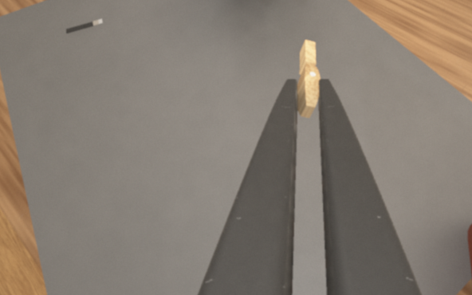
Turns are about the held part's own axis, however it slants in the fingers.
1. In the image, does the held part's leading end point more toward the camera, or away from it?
Away
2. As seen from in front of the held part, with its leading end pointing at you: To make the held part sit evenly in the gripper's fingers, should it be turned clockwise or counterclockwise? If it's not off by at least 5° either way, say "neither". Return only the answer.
Clockwise
